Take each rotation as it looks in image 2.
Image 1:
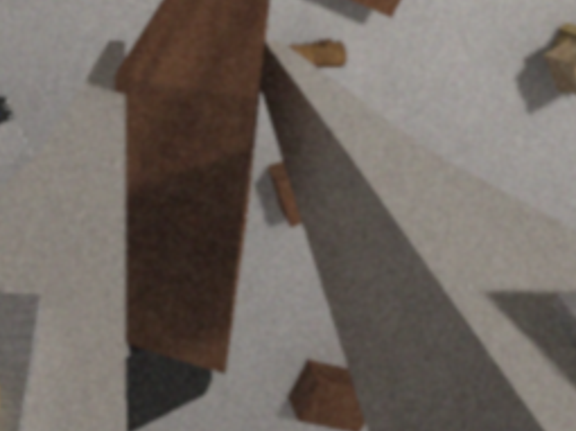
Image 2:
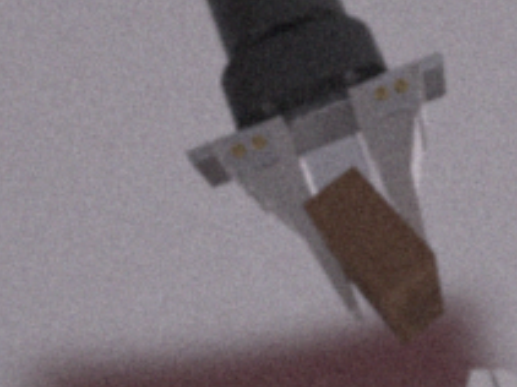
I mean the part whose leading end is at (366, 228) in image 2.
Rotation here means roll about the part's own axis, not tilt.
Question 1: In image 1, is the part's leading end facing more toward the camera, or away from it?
away
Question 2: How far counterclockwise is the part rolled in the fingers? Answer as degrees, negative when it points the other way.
17.5
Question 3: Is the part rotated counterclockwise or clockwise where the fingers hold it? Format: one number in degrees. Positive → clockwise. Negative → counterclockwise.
-17.5
